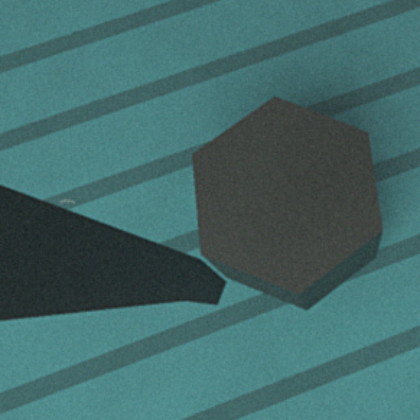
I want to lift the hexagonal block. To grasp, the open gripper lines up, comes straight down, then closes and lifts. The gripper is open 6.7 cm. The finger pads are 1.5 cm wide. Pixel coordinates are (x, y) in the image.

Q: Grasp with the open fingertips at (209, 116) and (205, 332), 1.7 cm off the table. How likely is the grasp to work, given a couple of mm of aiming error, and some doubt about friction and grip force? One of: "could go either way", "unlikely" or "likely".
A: could go either way
